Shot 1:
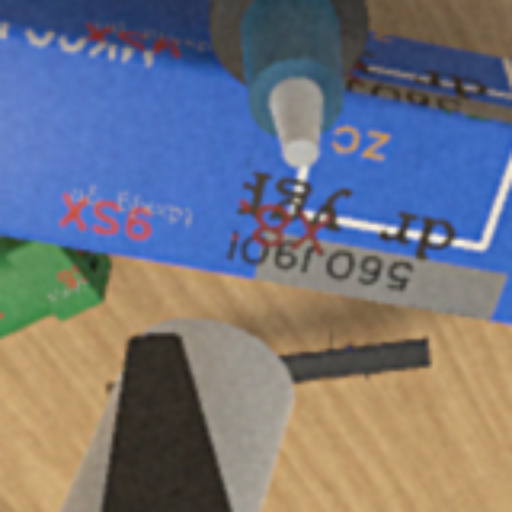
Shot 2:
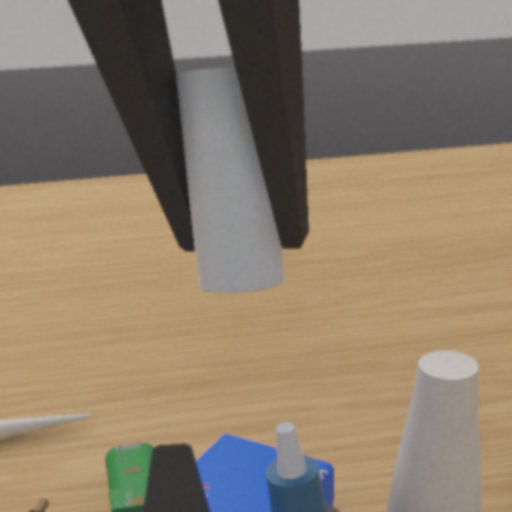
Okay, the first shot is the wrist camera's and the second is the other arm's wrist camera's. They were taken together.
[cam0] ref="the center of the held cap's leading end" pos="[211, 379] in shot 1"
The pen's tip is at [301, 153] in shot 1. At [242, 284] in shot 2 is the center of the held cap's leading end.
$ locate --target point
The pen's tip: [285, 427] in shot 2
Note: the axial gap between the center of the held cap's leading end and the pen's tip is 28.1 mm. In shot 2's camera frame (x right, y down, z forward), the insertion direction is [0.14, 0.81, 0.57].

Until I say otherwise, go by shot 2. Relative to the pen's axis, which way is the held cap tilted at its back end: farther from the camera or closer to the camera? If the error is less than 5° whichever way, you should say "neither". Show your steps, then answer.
If it were straight, the held cap would be seen about 65° from end-on
It's seen about 80° from end-on
Its back end leans 80 - 65 = 15° farther from the camera, so its leading end points closer to the camera
Final answer: farther
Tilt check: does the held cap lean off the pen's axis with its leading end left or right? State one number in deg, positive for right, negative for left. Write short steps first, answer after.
Leading end at [242, 284]
30 mm back along its center line: [227, 130]
If it were straight, that would be at [216, 138]
The difference has a component of 12.5 px right
At about 5.24 px/mm, that's 12.5 / 5.24 = 2.4 mm
Its back end leans asin(2.4 / 30) = 5° that way, so its leading end points left
Final answer: -5
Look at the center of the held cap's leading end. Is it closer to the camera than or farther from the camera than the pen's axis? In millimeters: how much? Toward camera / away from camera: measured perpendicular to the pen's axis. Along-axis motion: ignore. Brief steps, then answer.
Shot 2: leading end at [242, 284], pen at [285, 427]
Shot 1: leading end at [211, 379], pen at [301, 153]
Let g be the gap along the axis, d the offset away from shot 2's camera, and s the offset to the right in shot 2
s ≈ -3.8 mm
In shot 2 it looks 30.5 mm out along the axis: 0.83 g + 0.55 d + 0.01 s = 30.5
In shot 1 it looks -11.3 mm across the axis (right is positive): -0.96 d - 0.28 s = -11.3
Solving: g = 28.3 mm, d = 12.9 mm
Final answer: 12.9 mm farther
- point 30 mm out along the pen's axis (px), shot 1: [317, 330]
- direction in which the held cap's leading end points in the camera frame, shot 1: [0.22, -0.69, 0.70]
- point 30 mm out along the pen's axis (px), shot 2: [264, 299]
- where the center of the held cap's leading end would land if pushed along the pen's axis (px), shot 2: [262, 399]
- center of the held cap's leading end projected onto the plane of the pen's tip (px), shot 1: [211, 213]
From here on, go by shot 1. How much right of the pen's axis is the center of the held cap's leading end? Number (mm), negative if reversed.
-10.8
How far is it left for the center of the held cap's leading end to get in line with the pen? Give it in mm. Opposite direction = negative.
-10.8
